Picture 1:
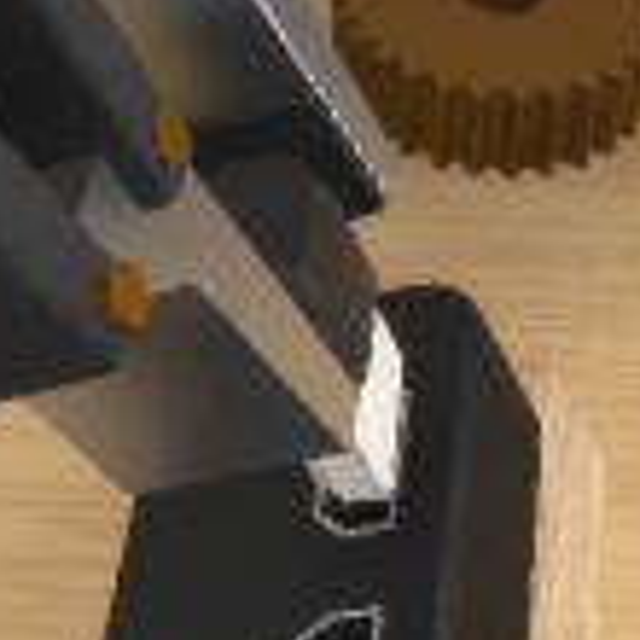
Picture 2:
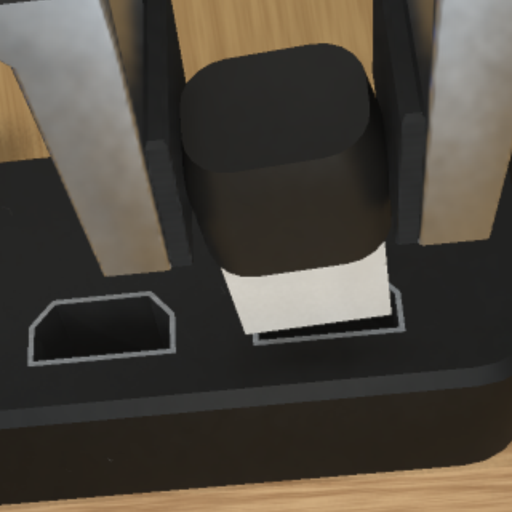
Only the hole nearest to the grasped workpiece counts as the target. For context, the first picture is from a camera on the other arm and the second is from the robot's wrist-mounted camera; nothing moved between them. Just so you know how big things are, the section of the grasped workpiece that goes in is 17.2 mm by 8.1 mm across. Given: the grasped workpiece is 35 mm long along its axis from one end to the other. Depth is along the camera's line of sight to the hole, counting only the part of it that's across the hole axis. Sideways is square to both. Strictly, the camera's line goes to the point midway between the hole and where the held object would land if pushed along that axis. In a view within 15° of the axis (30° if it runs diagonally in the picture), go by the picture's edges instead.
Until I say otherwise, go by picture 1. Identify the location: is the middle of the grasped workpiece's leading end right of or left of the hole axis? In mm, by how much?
1.9 mm right

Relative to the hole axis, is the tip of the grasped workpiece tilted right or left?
Left

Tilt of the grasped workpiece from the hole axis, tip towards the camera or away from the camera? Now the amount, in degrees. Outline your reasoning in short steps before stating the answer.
Tip at (360, 432)
30 mm back along its center line: (262, 260)
If it were straight, that would be at (230, 246)
The difference has a component of 26.7 px towards the camera
At about 6.62 px/mm, that's 26.7 / 6.62 = 4.0 mm
Its tail end leans asin(4.0 / 30) = 8° that way, so its tip points away from the camera
=> 8 degrees away

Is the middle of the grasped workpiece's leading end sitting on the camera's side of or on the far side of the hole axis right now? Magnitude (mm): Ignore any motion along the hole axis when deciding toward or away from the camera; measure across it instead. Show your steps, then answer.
Picture 1: tip at (360, 432), hole at (361, 463)
Picture 2: tip at (315, 294), hole at (325, 306)
Let g be the gap along the axis, d the offset away from picture 1's camera, and s the offset to the right in picture 1
s ≈ 1.9 mm
In picture 1 it looks 2.7 mm out along the axis: 0.69 g + 0.72 d - 0.01 s = 2.7
In picture 2 it looks -1.2 mm across the axis (right is positive): 0.81 d + 0.59 s = -1.2
Solving: g = 6.9 mm, d = -2.9 mm
=> 2.9 mm to the camera's side
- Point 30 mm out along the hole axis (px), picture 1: (237, 289)
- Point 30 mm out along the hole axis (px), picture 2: (317, 132)
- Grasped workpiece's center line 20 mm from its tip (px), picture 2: (294, 200)
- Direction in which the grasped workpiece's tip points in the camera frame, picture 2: [0.17, 0.31, 0.94]
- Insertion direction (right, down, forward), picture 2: [0.09, 0.43, 0.90]
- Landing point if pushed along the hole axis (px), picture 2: (317, 328)
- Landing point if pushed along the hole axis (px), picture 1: (386, 469)

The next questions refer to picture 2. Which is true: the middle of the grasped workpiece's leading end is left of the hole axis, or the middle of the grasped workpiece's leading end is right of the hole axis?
Left

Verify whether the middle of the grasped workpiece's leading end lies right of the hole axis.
No
